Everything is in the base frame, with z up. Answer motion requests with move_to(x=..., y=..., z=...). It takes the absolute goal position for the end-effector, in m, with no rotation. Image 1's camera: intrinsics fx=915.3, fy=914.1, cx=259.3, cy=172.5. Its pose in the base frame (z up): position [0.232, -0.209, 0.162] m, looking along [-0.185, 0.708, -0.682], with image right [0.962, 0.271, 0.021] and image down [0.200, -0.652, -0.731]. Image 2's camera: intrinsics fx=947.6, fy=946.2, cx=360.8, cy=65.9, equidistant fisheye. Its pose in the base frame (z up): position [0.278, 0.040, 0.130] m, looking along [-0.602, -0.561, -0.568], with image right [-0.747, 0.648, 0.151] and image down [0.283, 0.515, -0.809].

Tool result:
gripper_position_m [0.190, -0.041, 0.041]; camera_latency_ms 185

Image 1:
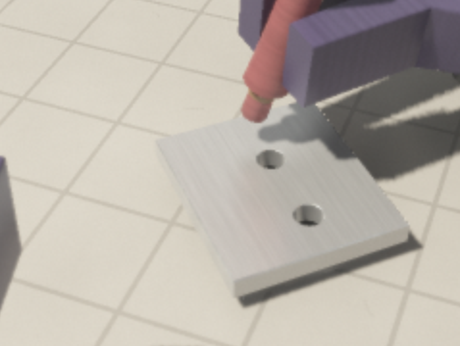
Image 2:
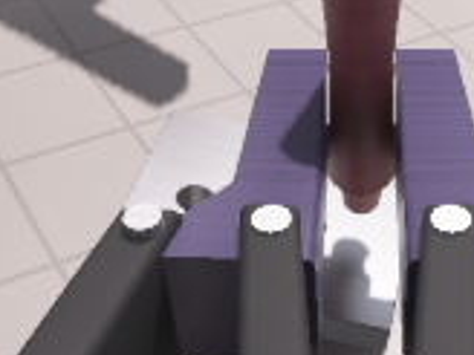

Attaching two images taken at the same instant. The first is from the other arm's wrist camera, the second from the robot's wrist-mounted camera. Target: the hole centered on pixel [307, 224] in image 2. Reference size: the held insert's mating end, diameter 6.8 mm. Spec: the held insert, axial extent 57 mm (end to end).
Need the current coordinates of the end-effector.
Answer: [0.190, -0.041, 0.041]
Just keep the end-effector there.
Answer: move_to(x=0.190, y=-0.041, z=0.041)
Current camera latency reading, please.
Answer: 185 ms
